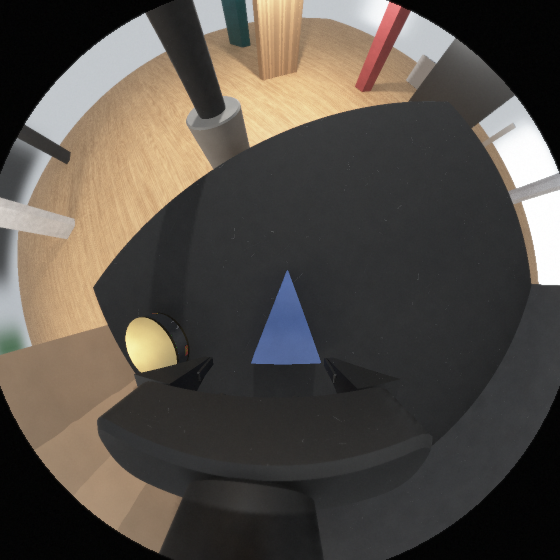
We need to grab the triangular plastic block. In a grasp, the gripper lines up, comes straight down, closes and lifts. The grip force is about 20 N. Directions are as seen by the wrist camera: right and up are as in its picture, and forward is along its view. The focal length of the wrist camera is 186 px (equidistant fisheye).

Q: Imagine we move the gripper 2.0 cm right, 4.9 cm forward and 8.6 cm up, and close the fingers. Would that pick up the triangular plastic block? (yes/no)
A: no

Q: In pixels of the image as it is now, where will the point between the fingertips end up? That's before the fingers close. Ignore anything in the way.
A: (288, 265)

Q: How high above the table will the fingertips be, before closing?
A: 1.6 cm

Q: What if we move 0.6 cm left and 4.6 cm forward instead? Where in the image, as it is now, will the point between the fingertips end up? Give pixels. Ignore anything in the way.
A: (264, 345)

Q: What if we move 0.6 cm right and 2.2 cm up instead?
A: (273, 339)

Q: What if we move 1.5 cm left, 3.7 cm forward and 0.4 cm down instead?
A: (255, 351)

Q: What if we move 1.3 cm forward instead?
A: (267, 357)

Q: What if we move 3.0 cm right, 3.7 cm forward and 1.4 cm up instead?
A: (298, 335)

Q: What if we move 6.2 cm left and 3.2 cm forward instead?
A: (211, 347)

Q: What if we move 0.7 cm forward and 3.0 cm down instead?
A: (268, 388)

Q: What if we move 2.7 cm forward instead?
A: (269, 351)
